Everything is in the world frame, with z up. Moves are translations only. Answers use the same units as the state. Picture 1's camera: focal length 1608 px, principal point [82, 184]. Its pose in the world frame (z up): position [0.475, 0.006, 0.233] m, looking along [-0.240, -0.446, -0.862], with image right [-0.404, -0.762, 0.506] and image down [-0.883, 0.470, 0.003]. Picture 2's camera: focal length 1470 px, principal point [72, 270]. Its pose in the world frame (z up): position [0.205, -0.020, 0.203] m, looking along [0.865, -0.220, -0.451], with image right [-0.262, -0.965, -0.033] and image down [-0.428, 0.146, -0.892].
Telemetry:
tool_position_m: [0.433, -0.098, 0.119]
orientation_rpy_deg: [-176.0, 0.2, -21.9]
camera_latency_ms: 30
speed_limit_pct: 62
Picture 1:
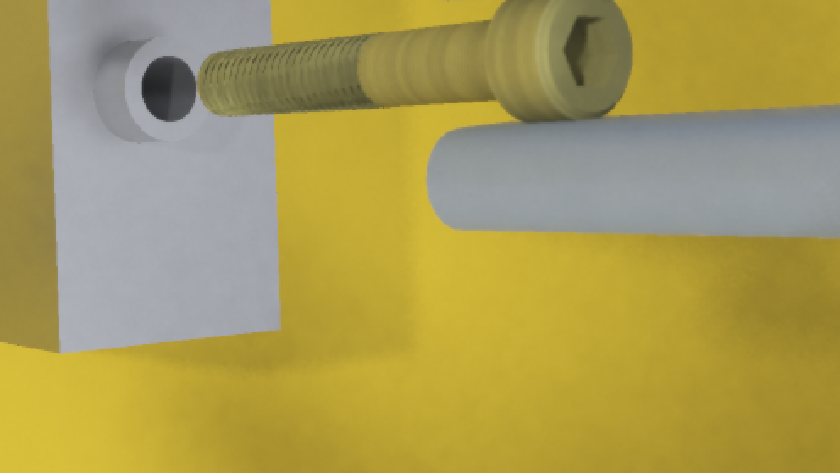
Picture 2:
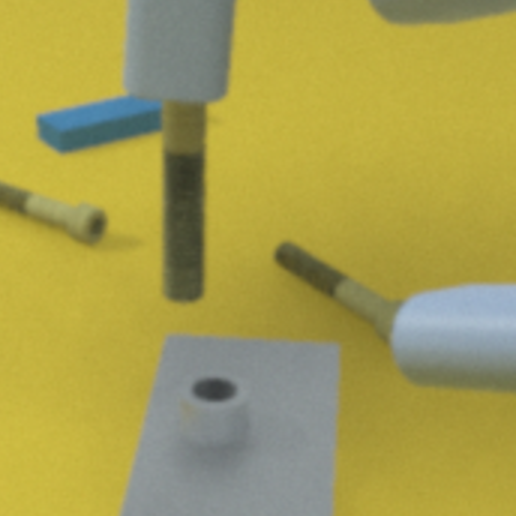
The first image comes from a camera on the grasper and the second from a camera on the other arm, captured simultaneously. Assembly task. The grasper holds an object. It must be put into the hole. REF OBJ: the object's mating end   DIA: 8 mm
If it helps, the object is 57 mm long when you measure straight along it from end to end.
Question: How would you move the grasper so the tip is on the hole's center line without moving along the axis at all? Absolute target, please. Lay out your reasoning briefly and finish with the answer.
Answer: Now at [0.433, -0.098, 0.119]
Move by [-0.002, -0.005, 0.000]
x: 0.433 - 0.002 = 0.431
y: -0.098 - 0.005 = -0.103
z: 0.119 + 0.000 = 0.119
So: [0.431, -0.103, 0.119]
